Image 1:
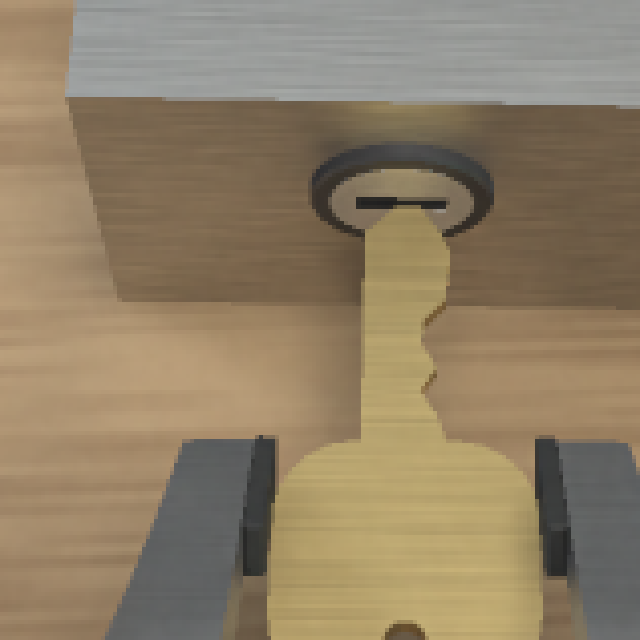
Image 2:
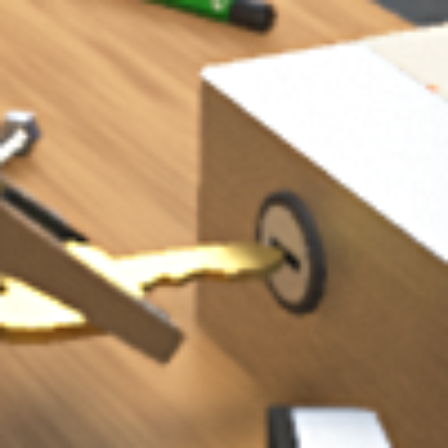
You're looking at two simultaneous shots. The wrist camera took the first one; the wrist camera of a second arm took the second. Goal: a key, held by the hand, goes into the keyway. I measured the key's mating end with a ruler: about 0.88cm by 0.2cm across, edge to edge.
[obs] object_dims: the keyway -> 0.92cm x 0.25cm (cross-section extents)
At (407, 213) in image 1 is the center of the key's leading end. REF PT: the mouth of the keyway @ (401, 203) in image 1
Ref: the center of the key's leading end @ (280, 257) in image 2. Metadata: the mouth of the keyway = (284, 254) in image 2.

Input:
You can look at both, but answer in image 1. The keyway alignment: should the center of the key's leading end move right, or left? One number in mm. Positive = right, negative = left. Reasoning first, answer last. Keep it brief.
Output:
Tip at (407, 213), keyway at (401, 203)
Gap along the axis ≈ 1.1 mm
Pushed straight in, it lands at (408, 203)
Its miss has a component of 6.2 px right
Scale that way ≈ 9.7 px/mm
Offset = 6.2 / 9.7 = 0.6 mm
Answer: -0.6
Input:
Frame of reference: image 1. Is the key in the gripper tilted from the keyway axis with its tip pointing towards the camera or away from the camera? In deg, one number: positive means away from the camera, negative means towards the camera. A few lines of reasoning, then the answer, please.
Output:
If it were straight, the key would be seen about 62° from end-on
It's seen about 59° from end-on
Its rear end leans 62 - 59 = 3° towards the camera, so its tip points away from the camera
Answer: 3
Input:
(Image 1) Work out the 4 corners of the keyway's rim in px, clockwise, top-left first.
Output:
(356, 197), (447, 198), (446, 210), (357, 208)
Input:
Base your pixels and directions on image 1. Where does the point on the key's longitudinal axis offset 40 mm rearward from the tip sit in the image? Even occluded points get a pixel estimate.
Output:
(405, 581)
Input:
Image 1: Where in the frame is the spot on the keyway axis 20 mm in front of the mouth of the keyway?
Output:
(399, 381)
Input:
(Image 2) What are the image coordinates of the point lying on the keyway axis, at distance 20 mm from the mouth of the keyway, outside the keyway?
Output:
(165, 278)
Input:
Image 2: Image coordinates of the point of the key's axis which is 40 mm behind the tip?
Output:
(36, 293)
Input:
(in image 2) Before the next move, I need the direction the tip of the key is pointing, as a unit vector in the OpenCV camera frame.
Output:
[0.91, -0.11, 0.39]
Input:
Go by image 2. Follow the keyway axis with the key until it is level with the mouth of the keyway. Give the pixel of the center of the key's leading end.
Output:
(286, 255)
